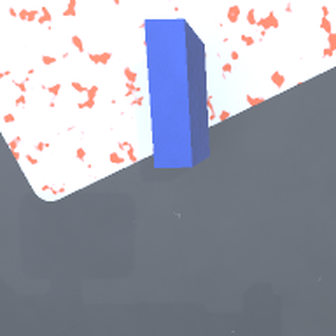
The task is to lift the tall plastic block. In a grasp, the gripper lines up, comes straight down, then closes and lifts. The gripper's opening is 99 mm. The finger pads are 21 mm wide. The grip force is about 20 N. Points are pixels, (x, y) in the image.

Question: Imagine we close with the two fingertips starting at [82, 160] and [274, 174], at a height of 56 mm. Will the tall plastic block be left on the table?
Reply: No.
